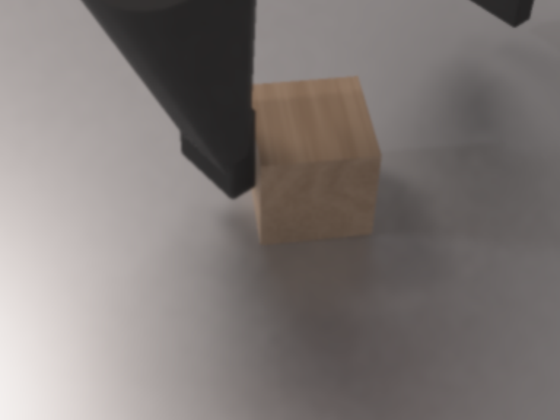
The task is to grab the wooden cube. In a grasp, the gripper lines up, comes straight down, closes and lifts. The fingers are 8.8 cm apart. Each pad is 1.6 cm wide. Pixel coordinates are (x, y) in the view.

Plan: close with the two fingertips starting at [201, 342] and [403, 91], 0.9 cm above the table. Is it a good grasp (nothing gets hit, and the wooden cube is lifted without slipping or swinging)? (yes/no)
yes
